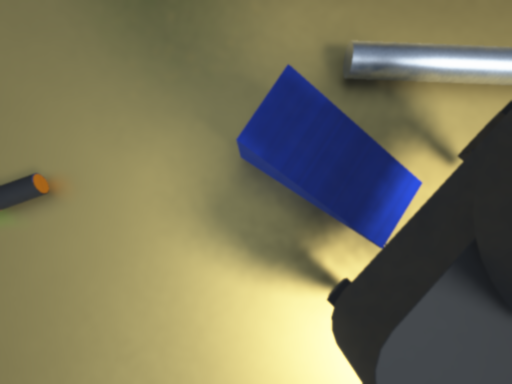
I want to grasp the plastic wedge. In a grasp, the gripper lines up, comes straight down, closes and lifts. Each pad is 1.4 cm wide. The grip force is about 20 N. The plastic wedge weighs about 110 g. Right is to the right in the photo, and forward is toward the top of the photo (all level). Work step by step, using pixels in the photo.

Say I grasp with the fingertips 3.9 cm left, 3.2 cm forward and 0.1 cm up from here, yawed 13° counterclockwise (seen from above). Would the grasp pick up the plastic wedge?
Open fingertips: [299, 245] and [385, 102]
Their height above the table: 1.1 cm
Way in: clear.
The fingers overlap it by 1.2 cm from their tips.
Width at the pads: 4.9 cm
Once gripped, the pads press on it head-on.
Weight: about 110 g
Center of mass: [313, 152], 2.2 cm horizontally from the middle of where it's gripped
The pads can hold that.
Answer: Yes
